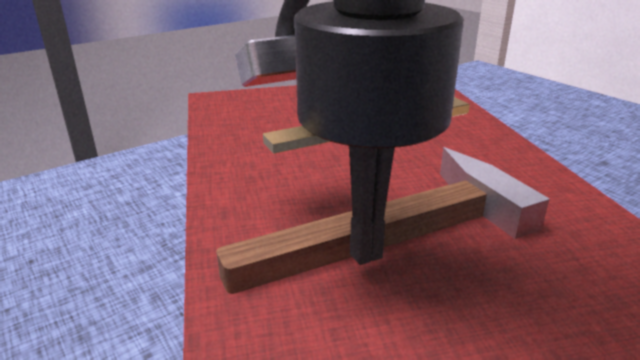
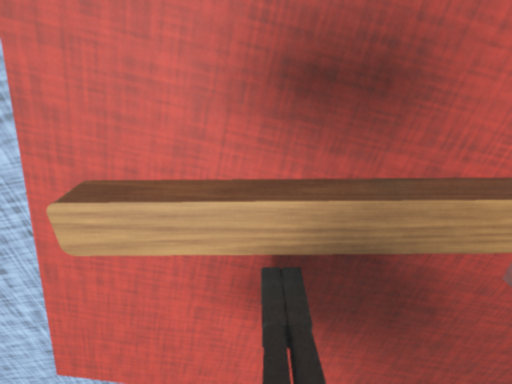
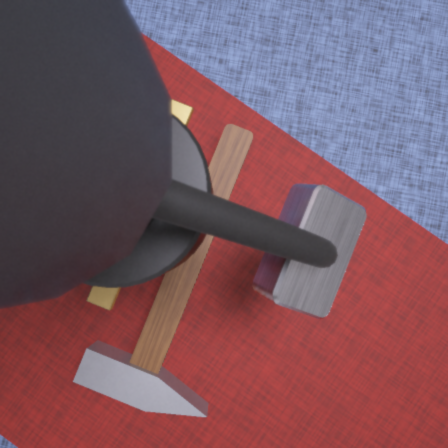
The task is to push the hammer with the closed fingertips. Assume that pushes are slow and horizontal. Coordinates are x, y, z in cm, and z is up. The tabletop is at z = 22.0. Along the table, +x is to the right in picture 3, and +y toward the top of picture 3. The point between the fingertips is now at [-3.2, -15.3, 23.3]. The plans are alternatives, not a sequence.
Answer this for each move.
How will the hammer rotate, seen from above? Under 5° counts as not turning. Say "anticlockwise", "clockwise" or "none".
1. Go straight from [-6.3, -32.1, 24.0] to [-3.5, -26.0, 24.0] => anticlockwise
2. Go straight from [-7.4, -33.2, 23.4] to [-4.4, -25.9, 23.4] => none
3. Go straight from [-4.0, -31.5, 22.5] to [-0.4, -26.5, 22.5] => anticlockwise
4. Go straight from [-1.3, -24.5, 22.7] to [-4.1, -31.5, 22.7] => clockwise
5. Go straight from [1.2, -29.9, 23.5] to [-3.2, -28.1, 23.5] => clockwise
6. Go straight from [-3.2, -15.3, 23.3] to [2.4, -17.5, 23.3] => clockwise
